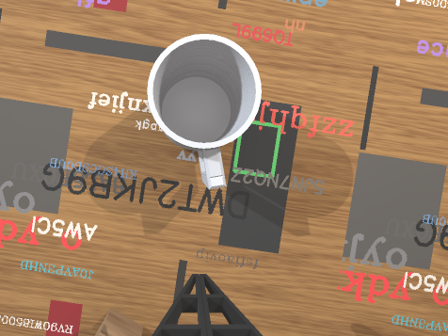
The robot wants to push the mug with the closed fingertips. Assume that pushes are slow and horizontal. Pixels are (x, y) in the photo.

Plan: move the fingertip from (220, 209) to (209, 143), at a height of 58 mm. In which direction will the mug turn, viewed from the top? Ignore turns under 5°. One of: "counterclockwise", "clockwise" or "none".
none

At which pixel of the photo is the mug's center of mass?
(200, 113)

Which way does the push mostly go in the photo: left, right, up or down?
up
